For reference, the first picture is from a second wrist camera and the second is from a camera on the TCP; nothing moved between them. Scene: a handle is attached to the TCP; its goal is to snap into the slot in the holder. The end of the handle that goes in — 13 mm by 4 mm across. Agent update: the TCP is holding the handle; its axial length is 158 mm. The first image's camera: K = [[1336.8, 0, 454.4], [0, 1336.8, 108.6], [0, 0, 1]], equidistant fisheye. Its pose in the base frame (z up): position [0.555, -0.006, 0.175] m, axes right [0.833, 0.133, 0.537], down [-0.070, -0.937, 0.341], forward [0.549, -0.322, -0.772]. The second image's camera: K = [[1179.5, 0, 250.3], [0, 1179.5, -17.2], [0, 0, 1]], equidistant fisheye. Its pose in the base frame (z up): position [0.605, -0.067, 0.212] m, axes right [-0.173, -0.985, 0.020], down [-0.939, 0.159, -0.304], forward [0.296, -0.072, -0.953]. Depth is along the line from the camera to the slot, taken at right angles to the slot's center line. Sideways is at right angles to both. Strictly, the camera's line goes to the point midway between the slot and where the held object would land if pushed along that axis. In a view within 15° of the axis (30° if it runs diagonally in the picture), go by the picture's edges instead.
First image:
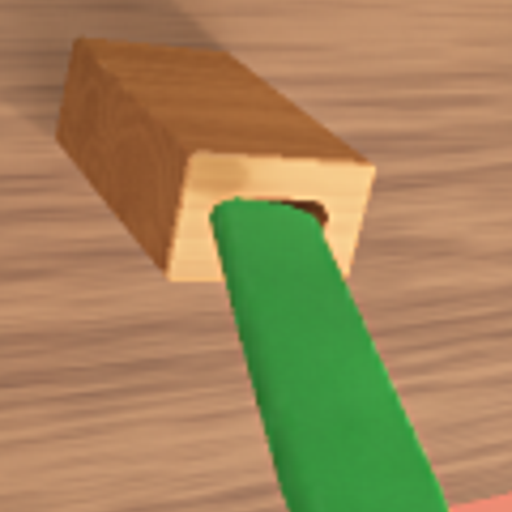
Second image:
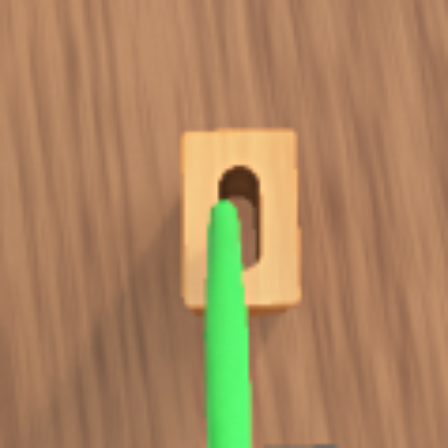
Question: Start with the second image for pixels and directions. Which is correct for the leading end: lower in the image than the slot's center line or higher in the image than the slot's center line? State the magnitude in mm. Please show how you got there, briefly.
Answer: Leading end at [223, 241], slot at [240, 217]
Gap along the axis ≈ 2.4 mm
Pushed straight in, it lands at [223, 242]
Its miss has a component of 24.9 px down in the image
Scale that way ≈ 6.99 px/mm
Offset = 24.9 / 6.99 = 3.6 mm
Answer: 3.6 mm lower
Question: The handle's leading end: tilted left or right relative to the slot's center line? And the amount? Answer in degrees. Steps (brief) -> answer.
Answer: Leading end at [223, 241]
50 mm back along its center line: [226, 352]
If it were straight, that would be at [222, 195]
The difference has a component of 4.5 px right
At about 10.25 px/mm, that's 4.5 / 10.25 = 0.4 mm
Its rear end leans asin(0.4 / 50) = 0° that way
Answer: 0 degrees
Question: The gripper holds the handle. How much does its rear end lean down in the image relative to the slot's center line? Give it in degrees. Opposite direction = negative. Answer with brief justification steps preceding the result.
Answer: Leading end at [223, 241]
50 mm back along its center line: [226, 352]
If it were straight, that would be at [222, 195]
The difference has a component of 155.7 px down in the image
At about 10.13 px/mm, that's 155.7 / 10.13 = 15.4 mm
Its rear end leans asin(15.4 / 50) = 18° that way, so its leading end points up in the image
Answer: 18
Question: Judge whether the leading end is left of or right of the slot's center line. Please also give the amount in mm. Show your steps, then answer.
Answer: Leading end at [223, 241], slot at [240, 217]
Gap along the axis ≈ 2.4 mm
Pushed straight in, it lands at [223, 242]
Its miss has a component of 16.7 px left
Scale that way ≈ 7.07 px/mm
Offset = 16.7 / 7.07 = 2.4 mm
Answer: 2.4 mm left
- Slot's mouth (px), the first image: [273, 221]
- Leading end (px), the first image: [260, 210]
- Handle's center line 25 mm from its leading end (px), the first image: [293, 303]
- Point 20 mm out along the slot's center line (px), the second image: [242, 200]
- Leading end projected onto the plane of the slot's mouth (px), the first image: [252, 202]
